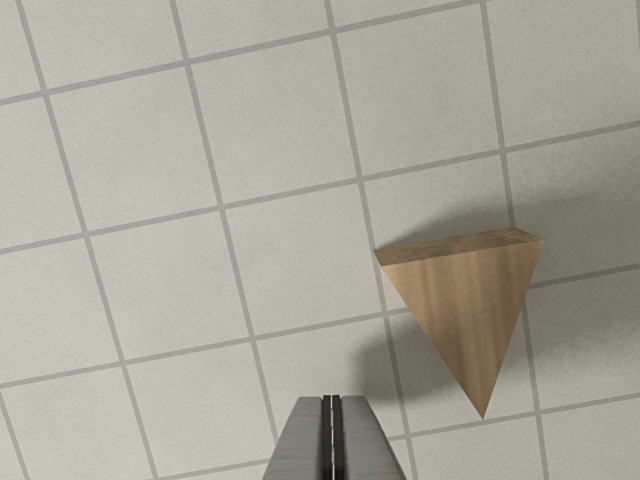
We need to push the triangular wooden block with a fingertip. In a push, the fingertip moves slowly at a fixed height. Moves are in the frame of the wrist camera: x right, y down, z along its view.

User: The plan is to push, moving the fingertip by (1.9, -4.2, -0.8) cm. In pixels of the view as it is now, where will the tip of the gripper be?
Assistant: (426, 232)

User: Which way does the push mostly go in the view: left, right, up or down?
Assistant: up

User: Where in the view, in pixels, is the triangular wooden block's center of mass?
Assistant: (458, 299)

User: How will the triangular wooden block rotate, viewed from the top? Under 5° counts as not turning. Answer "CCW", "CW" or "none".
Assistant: CW

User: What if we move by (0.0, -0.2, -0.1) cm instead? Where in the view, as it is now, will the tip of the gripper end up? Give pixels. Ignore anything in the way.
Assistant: (332, 417)

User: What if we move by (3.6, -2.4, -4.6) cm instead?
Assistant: (625, 366)

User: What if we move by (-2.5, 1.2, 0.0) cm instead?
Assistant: (217, 478)

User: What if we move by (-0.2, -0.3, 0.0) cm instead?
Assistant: (322, 410)
